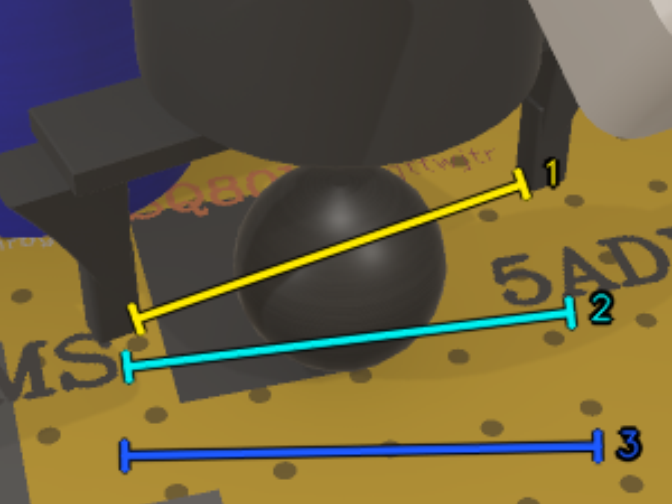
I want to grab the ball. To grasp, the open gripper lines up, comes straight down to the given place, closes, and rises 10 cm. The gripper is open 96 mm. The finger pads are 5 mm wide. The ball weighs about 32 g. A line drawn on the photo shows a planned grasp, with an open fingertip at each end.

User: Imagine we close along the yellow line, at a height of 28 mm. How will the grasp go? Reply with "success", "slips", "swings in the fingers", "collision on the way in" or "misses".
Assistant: success
